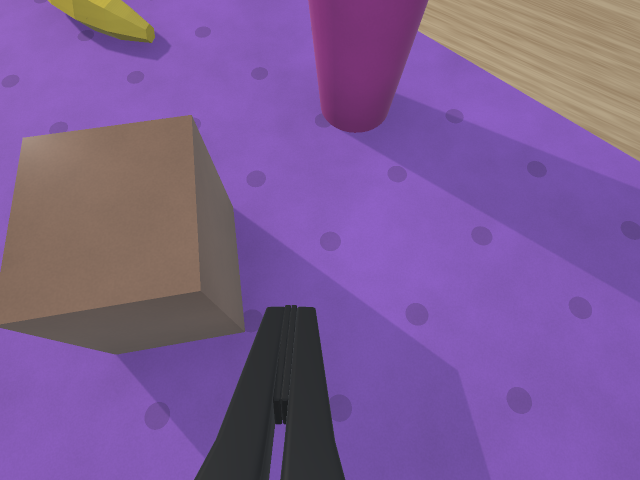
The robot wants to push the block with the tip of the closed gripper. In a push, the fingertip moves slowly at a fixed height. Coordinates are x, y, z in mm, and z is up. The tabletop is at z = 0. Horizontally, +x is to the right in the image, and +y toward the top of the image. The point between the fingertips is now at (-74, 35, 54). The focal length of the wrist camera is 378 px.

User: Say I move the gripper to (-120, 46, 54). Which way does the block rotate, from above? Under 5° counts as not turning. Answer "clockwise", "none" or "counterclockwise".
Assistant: clockwise
